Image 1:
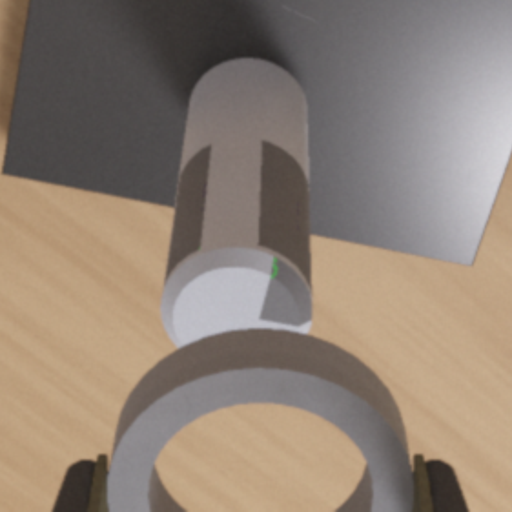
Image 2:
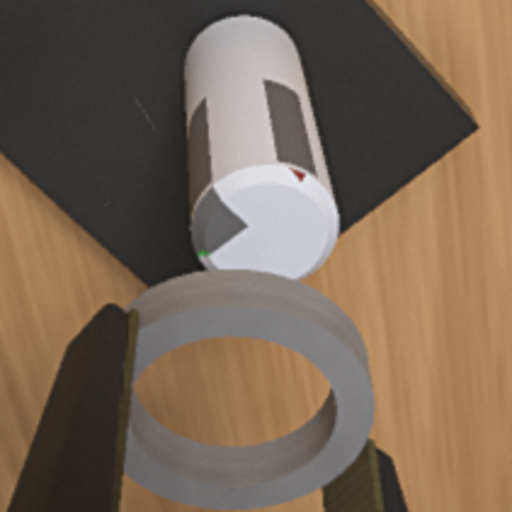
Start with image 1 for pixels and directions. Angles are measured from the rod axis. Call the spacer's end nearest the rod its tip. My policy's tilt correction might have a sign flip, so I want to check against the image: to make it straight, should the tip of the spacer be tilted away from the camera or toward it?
The tip should be tilted toward the camera.
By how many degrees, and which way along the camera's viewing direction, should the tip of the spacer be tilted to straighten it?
3.7° toward the camera
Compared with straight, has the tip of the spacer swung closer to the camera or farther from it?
farther
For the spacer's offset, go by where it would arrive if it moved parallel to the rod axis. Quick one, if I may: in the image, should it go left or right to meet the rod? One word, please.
left
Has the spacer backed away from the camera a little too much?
No
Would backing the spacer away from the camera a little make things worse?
No
